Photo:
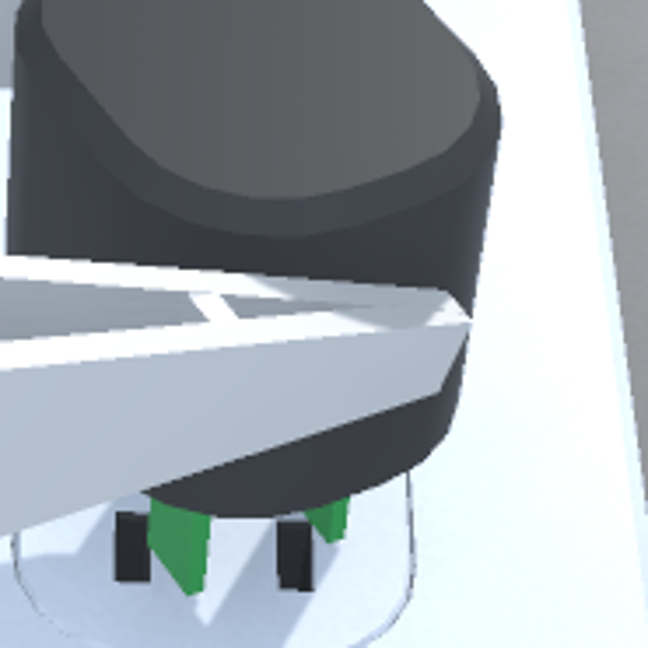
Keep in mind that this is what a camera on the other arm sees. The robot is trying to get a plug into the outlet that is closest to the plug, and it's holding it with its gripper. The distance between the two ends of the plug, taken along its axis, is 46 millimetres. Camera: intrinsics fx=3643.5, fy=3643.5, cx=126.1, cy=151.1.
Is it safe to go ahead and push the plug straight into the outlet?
Not yet. Turn the plug 30° clockwise, as seen from its top. Then guide it straight in.
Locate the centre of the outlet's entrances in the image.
(213, 504)
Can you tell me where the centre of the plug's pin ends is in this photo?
(212, 502)
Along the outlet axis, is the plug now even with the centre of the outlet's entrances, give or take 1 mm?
yes
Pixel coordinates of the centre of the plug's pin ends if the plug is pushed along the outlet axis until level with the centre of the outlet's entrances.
(212, 503)
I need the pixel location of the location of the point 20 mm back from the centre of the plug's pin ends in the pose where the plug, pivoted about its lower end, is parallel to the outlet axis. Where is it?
(231, 315)
